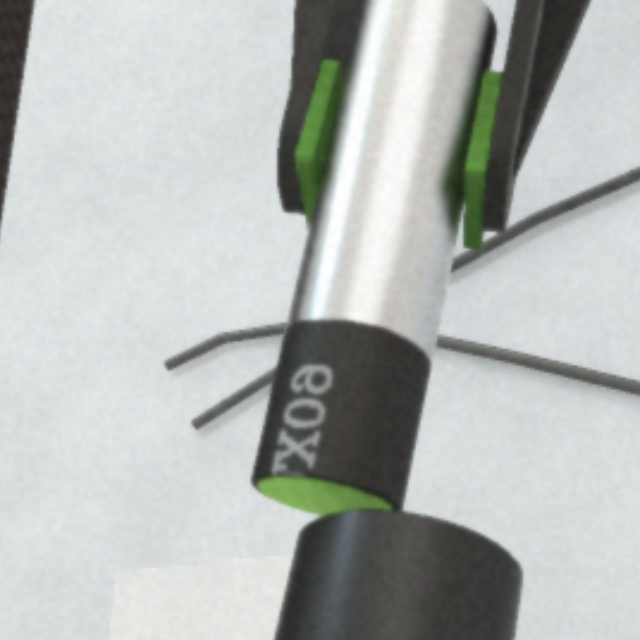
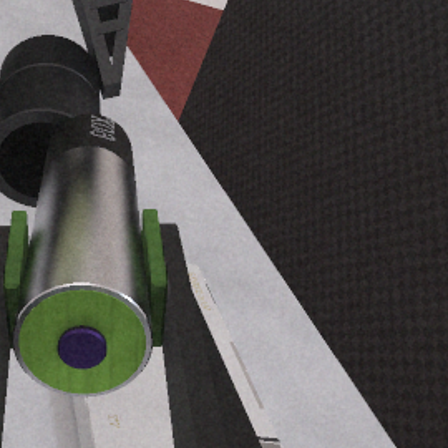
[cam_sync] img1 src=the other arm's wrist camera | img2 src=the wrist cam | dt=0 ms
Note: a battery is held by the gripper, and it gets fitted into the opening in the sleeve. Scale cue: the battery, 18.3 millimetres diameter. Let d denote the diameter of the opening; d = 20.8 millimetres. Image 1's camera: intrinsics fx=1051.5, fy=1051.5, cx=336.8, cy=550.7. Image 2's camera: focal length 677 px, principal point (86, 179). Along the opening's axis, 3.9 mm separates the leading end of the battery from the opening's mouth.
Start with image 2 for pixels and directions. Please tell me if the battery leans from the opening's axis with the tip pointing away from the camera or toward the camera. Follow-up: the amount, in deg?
away, 11°
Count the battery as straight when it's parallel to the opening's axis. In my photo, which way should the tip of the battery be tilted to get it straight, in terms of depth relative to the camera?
Toward the camera
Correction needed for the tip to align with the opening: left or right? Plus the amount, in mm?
left, 10 mm
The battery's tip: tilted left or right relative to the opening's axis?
right
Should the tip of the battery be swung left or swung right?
It should be swung left.
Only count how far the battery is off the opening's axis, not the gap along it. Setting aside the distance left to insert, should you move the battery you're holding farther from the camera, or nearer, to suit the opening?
Farther
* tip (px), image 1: (325, 500)
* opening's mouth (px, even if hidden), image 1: (409, 559)
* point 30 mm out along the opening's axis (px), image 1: (448, 349)
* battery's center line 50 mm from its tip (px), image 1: (405, 126)
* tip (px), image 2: (89, 153)
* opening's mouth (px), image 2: (43, 161)
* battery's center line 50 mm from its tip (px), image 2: (84, 280)
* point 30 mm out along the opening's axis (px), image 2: (36, 250)
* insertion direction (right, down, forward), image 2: [-0.01, -0.58, 0.81]
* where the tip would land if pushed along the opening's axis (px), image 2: (89, 143)
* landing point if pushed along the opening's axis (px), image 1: (318, 530)
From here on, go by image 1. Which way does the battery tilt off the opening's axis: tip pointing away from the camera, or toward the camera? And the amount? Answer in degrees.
away, 11°
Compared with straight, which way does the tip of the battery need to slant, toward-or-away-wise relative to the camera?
Toward the camera
